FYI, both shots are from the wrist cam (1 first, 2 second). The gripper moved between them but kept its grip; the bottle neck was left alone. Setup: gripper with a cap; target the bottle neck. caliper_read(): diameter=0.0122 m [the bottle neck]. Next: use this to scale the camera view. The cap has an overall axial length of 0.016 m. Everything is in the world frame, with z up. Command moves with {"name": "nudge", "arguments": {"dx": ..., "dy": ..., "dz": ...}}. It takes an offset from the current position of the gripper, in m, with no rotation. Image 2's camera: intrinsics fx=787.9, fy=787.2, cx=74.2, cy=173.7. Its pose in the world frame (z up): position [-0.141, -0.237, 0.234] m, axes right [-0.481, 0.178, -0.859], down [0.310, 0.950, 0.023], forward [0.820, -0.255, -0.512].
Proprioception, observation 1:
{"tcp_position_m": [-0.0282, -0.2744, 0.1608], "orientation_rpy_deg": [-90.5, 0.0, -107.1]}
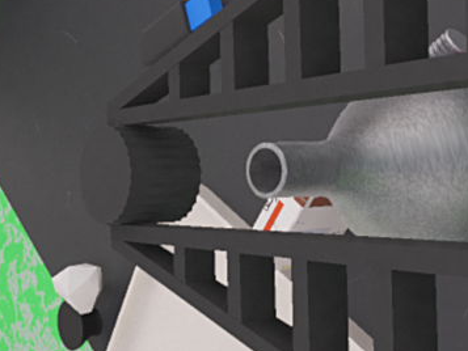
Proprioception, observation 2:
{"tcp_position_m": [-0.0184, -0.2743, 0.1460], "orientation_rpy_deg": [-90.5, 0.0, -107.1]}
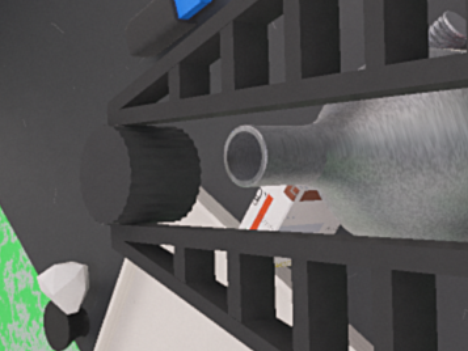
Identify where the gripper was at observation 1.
[-0.0282, -0.2744, 0.1608]
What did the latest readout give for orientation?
[-90.5, 0.0, -107.1]
